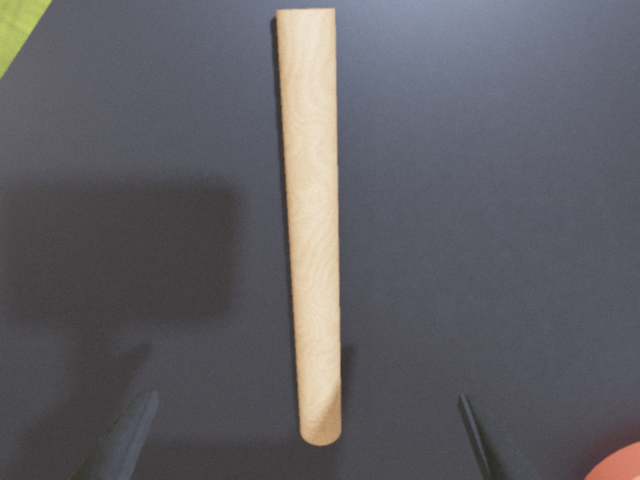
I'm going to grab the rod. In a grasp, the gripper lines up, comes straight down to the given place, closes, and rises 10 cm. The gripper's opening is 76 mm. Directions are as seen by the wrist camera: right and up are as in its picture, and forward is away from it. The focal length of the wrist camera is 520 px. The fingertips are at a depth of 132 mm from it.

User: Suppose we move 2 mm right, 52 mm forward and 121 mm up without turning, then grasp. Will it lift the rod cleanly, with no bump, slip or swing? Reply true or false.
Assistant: true

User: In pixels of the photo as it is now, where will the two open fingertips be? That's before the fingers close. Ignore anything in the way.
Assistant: (210, 10) and (425, 14)

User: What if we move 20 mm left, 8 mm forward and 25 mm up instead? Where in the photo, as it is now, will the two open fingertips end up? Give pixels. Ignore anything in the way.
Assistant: (92, 293) and (375, 296)

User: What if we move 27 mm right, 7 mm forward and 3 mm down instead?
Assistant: (266, 399) and (550, 402)

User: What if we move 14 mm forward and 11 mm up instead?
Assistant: (173, 343) and (445, 346)
